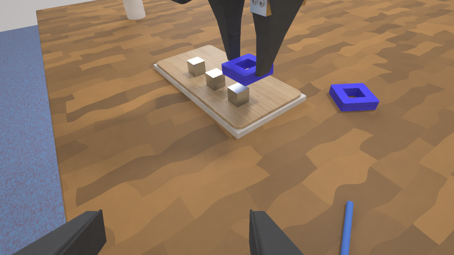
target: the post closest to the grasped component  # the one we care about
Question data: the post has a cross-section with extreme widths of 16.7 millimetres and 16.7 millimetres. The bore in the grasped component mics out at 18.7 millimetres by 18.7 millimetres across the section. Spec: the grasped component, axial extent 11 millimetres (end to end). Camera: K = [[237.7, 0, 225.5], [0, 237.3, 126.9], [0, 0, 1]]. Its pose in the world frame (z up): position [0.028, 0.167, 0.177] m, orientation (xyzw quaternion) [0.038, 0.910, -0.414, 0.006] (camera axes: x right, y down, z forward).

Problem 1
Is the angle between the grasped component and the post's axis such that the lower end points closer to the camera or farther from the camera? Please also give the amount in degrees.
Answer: 2° closer

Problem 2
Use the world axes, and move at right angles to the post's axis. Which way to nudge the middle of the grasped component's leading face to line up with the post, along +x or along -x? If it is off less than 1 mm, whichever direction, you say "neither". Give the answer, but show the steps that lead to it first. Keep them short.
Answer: Move right ≈ -9.4 mm, along [-0.99, 0.12, 0.00]
Move farther from the camera ≈ -7.9 mm, along [-0.12, -0.99, 0.00]
x: -9.4 × -0.99 + -7.9 × -0.12 = 10.3 mm
Answer: +x

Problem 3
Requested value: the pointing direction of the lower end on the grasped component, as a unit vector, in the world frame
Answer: [-0.03, 0.04, -1.00]

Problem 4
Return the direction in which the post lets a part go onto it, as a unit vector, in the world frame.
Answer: [0.00, 0.00, -1.00]

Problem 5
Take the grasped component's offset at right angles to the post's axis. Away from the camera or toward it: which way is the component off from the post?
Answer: away

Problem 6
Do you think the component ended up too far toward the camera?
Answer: No

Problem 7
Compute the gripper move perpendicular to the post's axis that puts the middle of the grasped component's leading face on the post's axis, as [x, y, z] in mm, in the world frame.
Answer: [10.3, 6.7, 0.0]

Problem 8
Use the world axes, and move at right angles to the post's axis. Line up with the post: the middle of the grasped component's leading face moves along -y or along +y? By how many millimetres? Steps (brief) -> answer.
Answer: Move right ≈ -9.4 mm, along [-0.99, 0.12, 0.00]
Move farther from the camera ≈ -7.9 mm, along [-0.12, -0.99, 0.00]
y: -9.4 × 0.12 + -7.9 × -0.99 = 6.7 mm
Answer: 6.7 mm +y
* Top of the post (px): [238, 87]
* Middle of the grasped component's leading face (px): [247, 73]
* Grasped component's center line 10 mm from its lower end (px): [247, 64]
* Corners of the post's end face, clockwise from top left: [227, 87], [239, 82], [249, 88], [237, 93]
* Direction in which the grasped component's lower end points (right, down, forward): [0.07, 0.77, 0.63]
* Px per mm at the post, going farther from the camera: 0.5
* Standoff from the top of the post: 12.3 mm
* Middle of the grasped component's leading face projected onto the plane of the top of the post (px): [247, 83]
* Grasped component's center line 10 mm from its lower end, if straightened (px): [247, 64]
